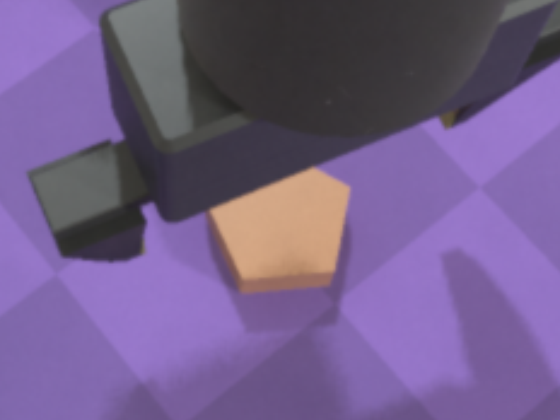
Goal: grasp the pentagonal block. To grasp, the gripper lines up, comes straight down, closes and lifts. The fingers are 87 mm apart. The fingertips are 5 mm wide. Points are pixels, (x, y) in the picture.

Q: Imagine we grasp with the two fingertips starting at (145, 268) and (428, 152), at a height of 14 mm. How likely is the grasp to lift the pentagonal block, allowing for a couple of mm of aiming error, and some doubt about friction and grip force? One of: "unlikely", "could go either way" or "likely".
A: could go either way
